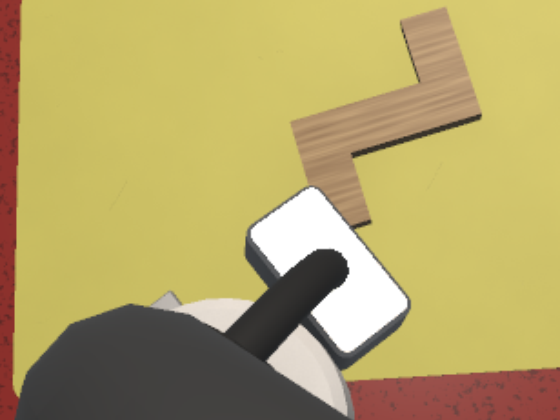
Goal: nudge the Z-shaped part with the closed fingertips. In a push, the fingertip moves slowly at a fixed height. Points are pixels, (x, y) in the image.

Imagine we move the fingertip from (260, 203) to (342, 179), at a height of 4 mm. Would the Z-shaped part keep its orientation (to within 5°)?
No.
